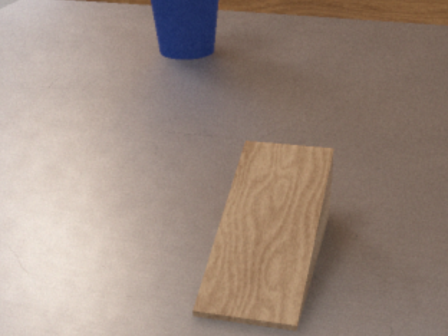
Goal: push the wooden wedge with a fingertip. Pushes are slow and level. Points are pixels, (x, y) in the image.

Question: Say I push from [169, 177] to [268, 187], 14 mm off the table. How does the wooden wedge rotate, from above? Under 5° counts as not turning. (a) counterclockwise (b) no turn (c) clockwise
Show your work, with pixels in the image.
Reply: In the image, it goes mostly right.
The center of mass is at [274, 222].
The push's line passes above the center of mass.
Pushing right, above the center of mass, turns it clockwise.
Answer: c
